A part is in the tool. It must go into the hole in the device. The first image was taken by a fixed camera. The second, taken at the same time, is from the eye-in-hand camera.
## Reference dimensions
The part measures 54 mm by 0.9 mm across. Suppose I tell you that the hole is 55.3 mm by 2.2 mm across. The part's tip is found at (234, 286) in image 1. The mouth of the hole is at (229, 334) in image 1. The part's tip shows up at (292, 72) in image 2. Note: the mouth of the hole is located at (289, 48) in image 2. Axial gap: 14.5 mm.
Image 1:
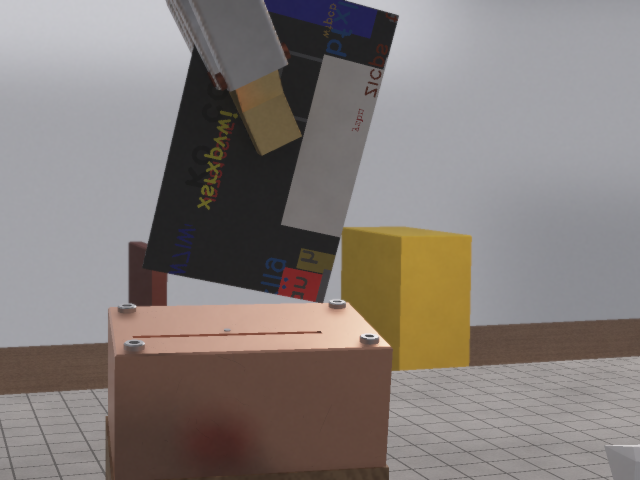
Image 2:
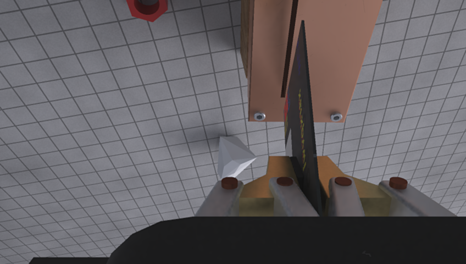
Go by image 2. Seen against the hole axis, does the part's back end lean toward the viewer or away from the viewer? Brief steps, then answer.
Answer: If it were straight, the part would be seen about 39° from end-on
It's seen about 50° from end-on
Its back end leans 50 - 39 = 11° away from the viewer, so its tip points toward the viewer
=> away
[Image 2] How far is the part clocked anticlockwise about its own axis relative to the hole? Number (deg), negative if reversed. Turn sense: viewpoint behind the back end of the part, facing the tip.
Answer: 0
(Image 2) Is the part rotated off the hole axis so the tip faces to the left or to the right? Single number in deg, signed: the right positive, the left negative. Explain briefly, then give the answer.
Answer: Tip at (292, 72)
30 mm back along its center line: (296, 137)
If it were straight, that would be at (300, 126)
The difference has a component of 5.7 px to the left
At about 2.9 px/mm, that's 5.7 / 2.9 = 2.0 mm
Its back end leans asin(2.0 / 30) = 4° that way, so its tip points to the right
=> 4
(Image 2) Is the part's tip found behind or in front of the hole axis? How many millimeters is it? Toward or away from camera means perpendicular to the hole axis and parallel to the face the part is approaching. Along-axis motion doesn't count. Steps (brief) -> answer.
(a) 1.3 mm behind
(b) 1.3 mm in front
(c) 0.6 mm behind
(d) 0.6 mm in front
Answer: Image 2: tip at (292, 72), hole at (289, 48)
Image 1: tip at (234, 286), hole at (229, 334)
Let g be the gap along the axis, d the offset away from image 2's camera, and s the offset to the right in image 2
s ≈ -0.2 mm
In image 2 it looks 9.3 mm out along the axis: 0.57 g + 0.82 d = 9.3
In image 1 it looks 13.9 mm out along the axis: 0.96 g + 0.11 d + 0.27 s = 13.9
Solving: g = 14.4 mm, d = 1.3 mm
=> a
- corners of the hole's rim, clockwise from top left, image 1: (133, 335), (320, 331), (321, 333), (133, 338)
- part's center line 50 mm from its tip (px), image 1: (276, 117)
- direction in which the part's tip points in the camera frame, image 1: [-0.25, 0.95, 0.16]
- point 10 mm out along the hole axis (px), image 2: (291, 62)
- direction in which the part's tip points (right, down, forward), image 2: [0.03, -0.86, 0.51]
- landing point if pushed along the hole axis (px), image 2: (289, 51)
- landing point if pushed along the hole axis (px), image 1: (233, 334)
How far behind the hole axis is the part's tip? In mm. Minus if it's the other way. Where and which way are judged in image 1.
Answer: 0.2
